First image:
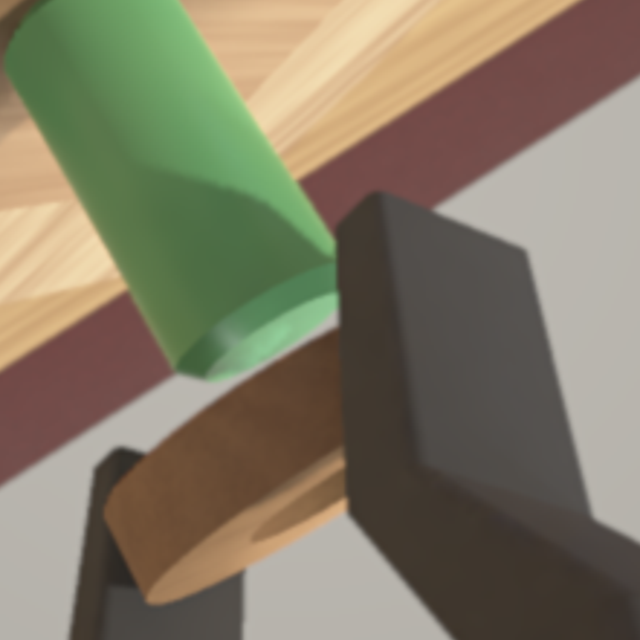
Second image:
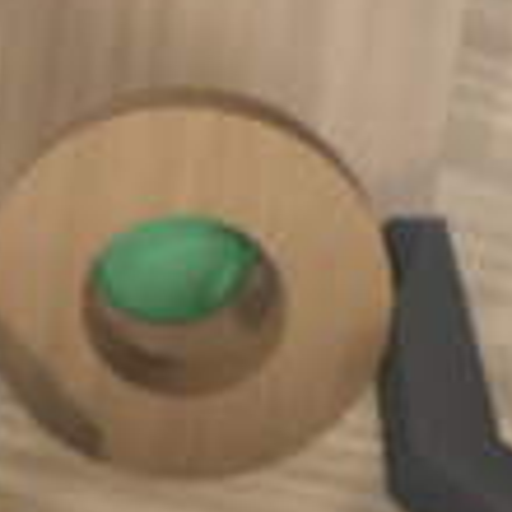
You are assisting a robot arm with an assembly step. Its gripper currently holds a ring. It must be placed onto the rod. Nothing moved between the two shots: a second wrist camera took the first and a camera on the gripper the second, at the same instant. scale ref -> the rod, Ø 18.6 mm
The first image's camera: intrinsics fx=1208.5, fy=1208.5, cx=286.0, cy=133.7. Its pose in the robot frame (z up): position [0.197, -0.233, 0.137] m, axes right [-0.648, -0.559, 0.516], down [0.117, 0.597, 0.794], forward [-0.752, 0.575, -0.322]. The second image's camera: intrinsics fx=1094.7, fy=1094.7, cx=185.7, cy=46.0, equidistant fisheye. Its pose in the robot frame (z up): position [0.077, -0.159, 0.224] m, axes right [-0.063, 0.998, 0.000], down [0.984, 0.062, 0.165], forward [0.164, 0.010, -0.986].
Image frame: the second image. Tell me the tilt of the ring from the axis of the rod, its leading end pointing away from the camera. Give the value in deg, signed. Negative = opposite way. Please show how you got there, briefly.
If it were straight, the ring would be seen about 21° from end-on
It's seen about 24° from end-on
Its back end leans 24 - 21 = 3° farther from the camera, so its leading end points closer to the camera
So: -3
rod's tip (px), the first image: [275, 338]
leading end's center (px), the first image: [298, 403]
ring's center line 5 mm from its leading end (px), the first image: [326, 452]
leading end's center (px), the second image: [186, 274]
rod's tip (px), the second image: [169, 254]
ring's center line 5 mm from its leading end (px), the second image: [184, 295]
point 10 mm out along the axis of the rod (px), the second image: [167, 290]
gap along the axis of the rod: 5.9 mm
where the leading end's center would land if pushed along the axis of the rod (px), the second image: [186, 254]
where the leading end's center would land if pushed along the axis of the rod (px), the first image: [264, 348]

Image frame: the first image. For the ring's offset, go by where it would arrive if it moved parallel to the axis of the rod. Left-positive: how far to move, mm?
-1.3 mm

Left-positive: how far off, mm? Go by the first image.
1.3 mm

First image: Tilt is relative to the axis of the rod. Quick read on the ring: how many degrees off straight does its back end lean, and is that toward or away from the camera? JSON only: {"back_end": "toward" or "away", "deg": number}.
{"back_end": "toward", "deg": 3}
